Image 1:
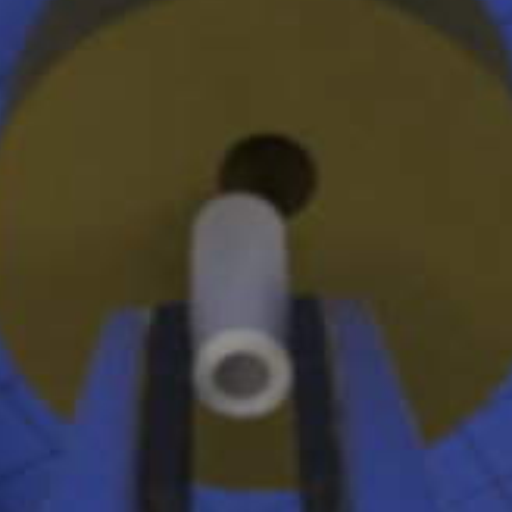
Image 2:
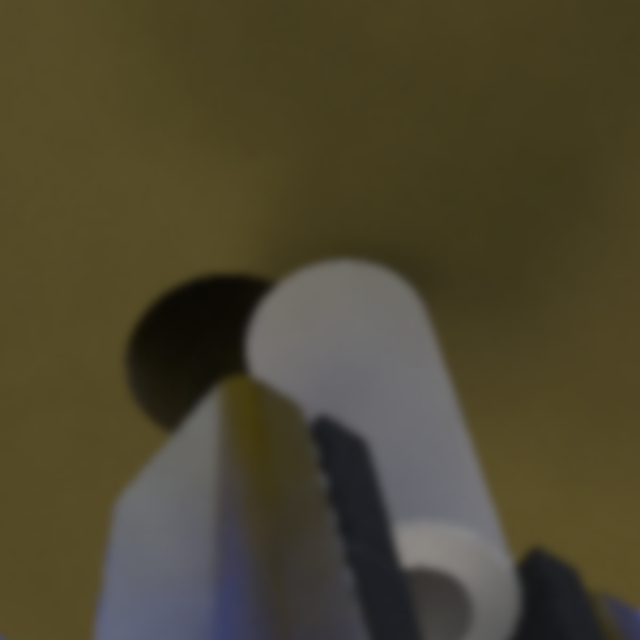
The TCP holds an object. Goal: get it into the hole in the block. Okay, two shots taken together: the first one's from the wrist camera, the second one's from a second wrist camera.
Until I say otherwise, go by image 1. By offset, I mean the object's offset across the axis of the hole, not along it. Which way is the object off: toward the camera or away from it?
Away from the camera, 4.0 mm.
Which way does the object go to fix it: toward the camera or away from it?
Toward the camera, 4.0 mm.
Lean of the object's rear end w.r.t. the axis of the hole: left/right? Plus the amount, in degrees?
1° right
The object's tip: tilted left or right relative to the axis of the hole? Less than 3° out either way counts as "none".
none
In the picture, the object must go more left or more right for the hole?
More right
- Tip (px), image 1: [238, 234]
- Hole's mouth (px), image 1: [267, 178]
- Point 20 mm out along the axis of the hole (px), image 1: [271, 310]
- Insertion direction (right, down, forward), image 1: [-0.19, -0.48, 0.86]
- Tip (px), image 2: [338, 342]
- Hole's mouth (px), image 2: [223, 360]
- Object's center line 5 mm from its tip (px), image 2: [354, 401]
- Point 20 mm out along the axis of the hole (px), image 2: [271, 634]
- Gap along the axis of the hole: 1.8 mm
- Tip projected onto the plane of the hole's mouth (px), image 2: [333, 322]
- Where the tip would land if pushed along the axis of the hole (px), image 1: [238, 223]
